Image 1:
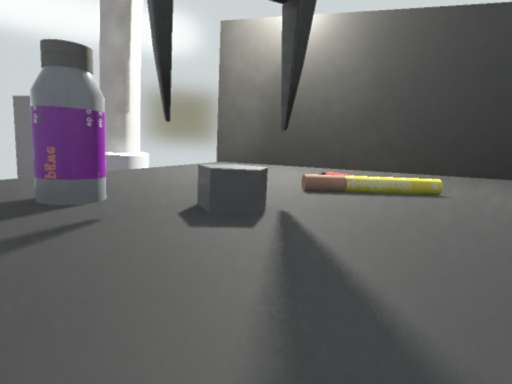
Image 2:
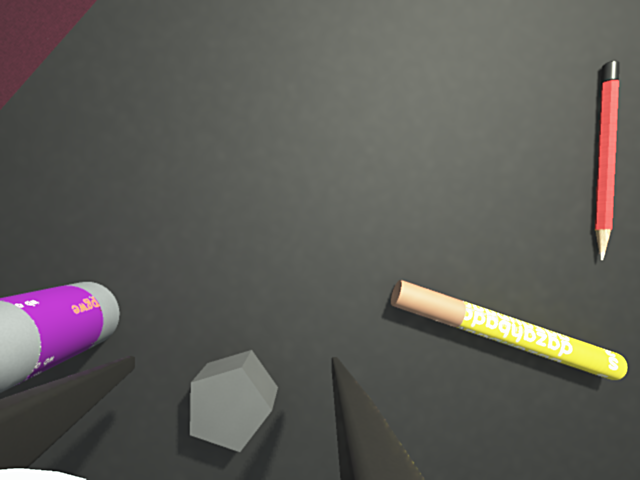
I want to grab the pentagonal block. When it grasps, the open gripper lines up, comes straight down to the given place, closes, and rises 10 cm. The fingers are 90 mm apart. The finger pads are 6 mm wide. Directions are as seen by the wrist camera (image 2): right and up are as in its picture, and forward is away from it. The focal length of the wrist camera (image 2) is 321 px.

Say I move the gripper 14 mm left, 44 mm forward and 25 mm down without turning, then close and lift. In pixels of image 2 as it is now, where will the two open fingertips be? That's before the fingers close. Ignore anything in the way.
(154, 376) and (305, 377)

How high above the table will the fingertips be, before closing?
10 mm

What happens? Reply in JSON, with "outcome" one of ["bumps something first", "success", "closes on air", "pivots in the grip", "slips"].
{"outcome": "success"}
